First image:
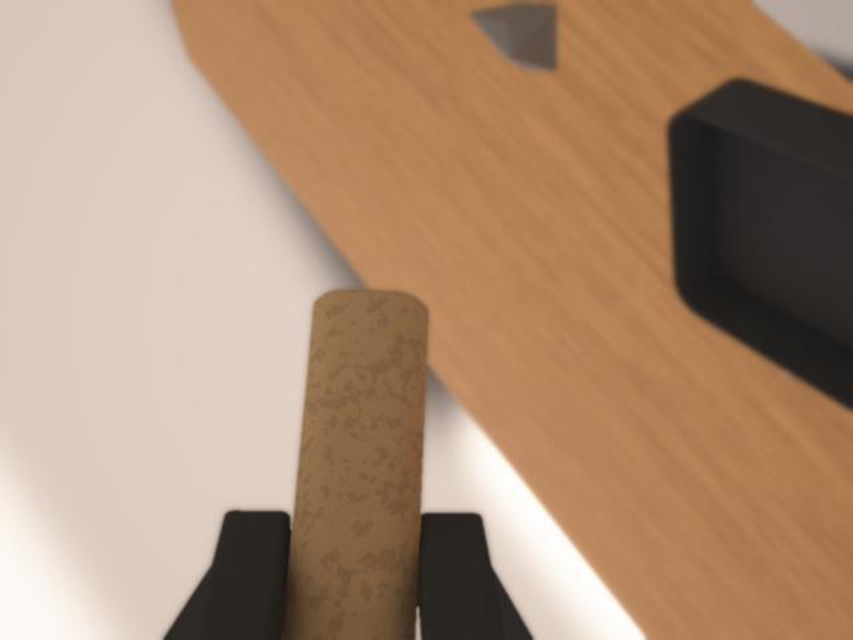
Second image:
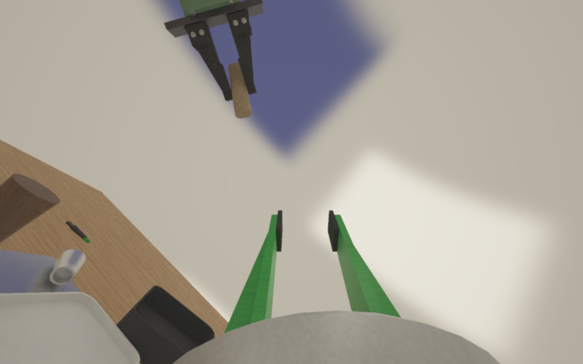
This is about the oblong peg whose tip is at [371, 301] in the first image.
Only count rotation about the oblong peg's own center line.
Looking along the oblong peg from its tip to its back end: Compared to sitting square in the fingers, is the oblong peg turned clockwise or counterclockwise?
Clockwise
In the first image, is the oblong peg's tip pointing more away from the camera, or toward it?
Away
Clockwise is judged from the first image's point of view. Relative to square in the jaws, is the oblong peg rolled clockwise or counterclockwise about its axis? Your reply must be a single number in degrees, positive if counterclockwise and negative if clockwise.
+4.1
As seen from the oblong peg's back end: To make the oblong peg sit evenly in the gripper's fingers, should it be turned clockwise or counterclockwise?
Clockwise
